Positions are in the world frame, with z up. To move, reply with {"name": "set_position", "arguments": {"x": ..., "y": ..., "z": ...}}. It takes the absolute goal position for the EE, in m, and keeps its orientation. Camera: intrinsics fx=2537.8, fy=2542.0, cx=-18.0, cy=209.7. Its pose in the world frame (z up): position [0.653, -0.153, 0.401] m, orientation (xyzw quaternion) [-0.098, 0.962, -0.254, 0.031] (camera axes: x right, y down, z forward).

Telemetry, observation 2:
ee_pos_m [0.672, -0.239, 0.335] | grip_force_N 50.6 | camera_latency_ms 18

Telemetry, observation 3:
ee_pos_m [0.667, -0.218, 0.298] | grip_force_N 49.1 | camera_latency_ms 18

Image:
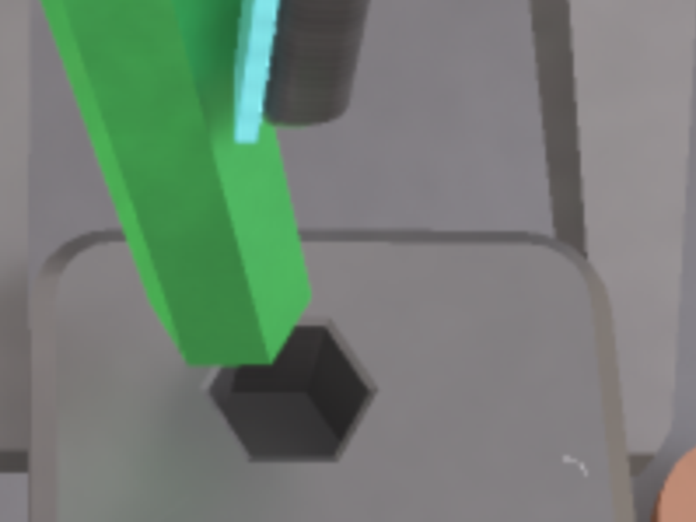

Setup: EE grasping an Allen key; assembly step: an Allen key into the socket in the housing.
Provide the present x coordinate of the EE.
0.667 m
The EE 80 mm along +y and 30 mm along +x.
{"name": "set_position", "arguments": {"x": 0.697, "y": -0.138, "z": 0.298}}
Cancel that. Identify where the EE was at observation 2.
[0.672, -0.239, 0.335]
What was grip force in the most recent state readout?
49.1 N
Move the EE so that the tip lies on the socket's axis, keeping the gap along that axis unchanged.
{"name": "set_position", "arguments": {"x": 0.663, "y": -0.217, "z": 0.298}}
